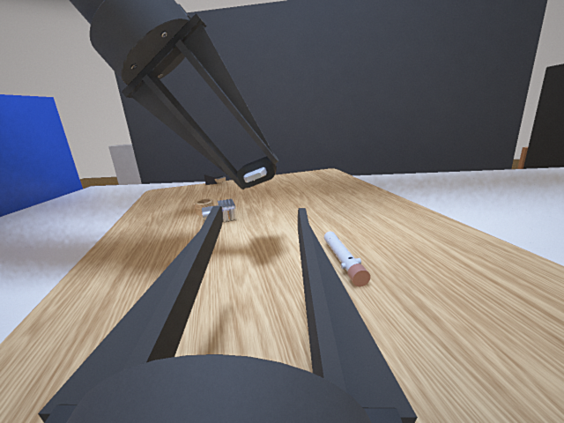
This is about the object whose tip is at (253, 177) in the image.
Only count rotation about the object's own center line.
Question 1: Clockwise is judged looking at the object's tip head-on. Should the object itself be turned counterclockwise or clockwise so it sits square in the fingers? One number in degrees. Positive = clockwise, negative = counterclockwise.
-18
